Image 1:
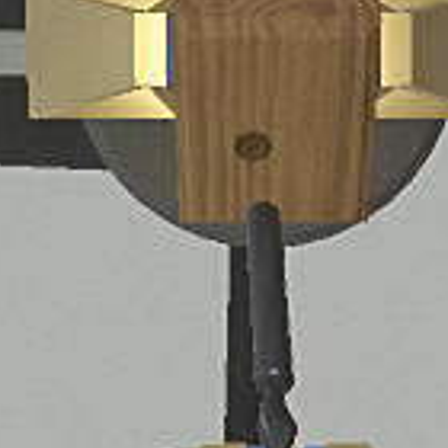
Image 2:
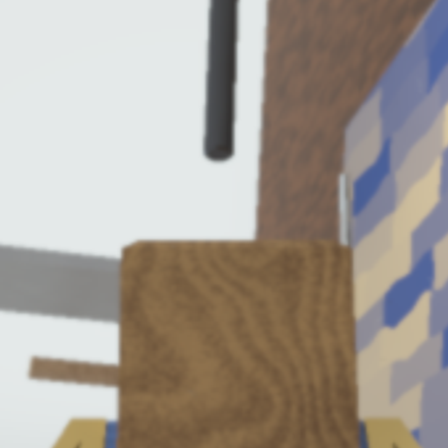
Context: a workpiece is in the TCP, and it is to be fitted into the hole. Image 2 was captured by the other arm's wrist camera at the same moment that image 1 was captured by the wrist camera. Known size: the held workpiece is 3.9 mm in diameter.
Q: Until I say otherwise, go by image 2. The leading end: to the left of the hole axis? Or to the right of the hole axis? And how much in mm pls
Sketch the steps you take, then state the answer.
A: Leading end at [218, 156], hole at [210, 282]
Gap along the axis ≈ 18.9 mm
Pushed straight in, it lands at [218, 297]
Its miss has a component of 8.6 px to the right
Scale that way ≈ 8.49 px/mm
Offset = 8.6 / 8.49 = 1.0 mm
Answer: right, 1.0 mm

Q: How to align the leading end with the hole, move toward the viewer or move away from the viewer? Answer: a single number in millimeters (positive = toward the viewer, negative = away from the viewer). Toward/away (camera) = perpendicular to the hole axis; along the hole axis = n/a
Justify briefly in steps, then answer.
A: Image 2: leading end at [218, 156], hole at [210, 282]
Image 1: leading end at [262, 213], hole at [252, 147]
Let g be the gap along the axis, d the offset away from image 2's camera, and s the offset to the right in image 2
s ≈ 1.0 mm
In image 2 it looks 15.6 mm out along the axis: 0.92 g - 0.4 d = 15.6
In image 1 it looks 7.4 mm out along the axis: 0.58 g - 0.81 d + 0.01 s = 7.4
Solving: g = 18.9 mm, d = 4.4 mm
Answer: +4.4

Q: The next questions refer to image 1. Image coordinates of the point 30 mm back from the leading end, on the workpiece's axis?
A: [276, 399]

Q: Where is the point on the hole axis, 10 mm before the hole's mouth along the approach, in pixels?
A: [253, 196]

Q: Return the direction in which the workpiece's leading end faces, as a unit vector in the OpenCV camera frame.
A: [-0.05, -0.69, 0.72]

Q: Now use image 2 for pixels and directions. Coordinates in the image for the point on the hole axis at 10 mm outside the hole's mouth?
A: [210, 204]

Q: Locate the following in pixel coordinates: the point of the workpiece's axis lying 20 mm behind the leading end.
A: [223, 18]

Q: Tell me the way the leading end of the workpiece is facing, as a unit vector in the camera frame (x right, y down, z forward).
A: [-0.04, 0.95, -0.32]

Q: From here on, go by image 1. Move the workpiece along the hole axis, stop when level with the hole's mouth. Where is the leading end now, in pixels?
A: [261, 117]
